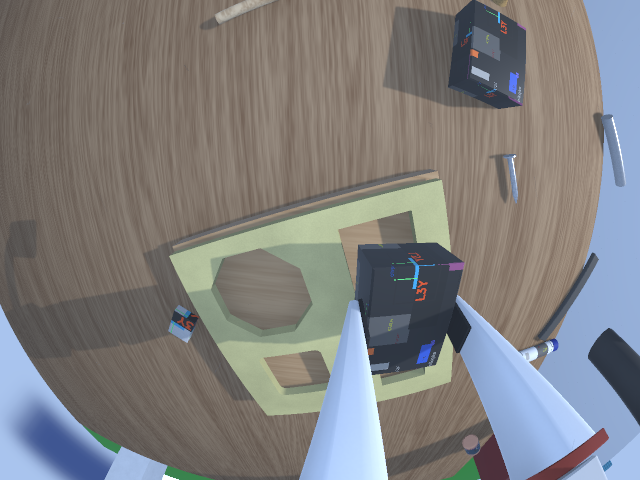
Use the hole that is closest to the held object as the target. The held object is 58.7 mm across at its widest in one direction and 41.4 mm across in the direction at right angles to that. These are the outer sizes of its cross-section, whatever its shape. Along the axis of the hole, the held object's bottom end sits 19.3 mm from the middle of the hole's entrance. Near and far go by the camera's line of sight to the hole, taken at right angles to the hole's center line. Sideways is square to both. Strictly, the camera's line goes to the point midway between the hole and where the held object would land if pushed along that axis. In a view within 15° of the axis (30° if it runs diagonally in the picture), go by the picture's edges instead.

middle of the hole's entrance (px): (385, 267)
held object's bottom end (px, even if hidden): (392, 295)
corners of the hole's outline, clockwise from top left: (337, 229), (411, 210), (424, 299), (360, 315)
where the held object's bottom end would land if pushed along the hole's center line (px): (385, 278)

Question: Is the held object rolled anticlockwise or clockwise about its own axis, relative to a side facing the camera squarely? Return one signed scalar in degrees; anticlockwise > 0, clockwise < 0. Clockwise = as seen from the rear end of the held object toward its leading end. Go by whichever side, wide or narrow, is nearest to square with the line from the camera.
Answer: -34

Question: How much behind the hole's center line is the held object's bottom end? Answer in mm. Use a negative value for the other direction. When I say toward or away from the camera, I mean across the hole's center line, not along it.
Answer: +6.8

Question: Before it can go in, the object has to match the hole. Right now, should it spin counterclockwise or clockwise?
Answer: counterclockwise
